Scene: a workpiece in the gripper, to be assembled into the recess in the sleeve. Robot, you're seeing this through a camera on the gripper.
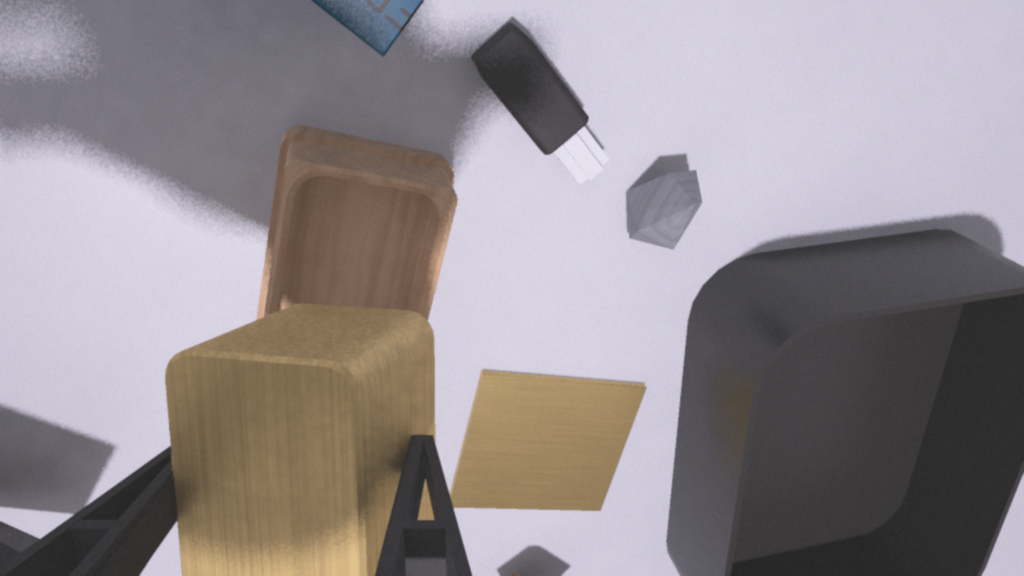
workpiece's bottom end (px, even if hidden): (359,426)
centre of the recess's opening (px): (355,283)
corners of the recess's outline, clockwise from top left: (298,172), (445,200), (402,377), (269,363)
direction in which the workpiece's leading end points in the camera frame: [0.21, -0.20, 0.96]
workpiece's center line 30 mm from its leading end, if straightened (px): (366,526)
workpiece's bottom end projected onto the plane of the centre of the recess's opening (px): (351,309)
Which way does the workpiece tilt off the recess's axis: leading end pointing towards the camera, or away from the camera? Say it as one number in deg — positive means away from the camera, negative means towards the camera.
+17
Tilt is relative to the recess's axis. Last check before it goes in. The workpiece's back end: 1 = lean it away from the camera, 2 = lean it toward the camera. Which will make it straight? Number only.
1
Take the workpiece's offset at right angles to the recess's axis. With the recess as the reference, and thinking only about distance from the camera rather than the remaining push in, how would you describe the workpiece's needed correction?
Closer to the camera
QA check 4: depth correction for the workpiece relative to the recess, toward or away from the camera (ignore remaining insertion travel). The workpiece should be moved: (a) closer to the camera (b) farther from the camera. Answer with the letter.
a
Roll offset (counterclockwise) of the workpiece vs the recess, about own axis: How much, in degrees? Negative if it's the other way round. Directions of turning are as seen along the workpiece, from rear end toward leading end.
+15
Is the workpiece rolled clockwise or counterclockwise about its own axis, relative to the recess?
counterclockwise
